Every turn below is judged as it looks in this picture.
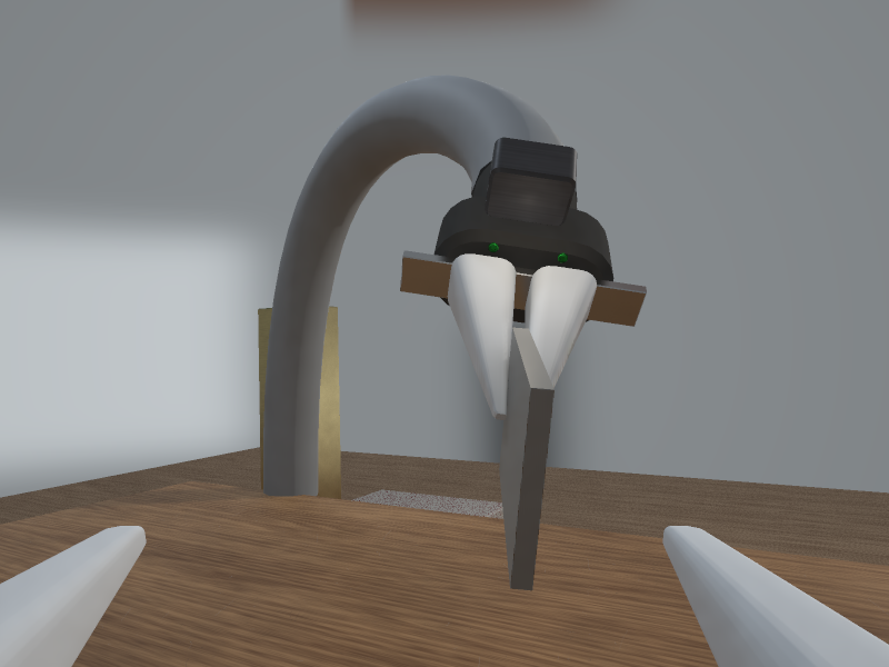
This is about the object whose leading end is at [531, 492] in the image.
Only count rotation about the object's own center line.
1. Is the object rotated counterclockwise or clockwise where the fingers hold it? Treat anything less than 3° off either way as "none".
counterclockwise
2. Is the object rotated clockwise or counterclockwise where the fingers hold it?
counterclockwise
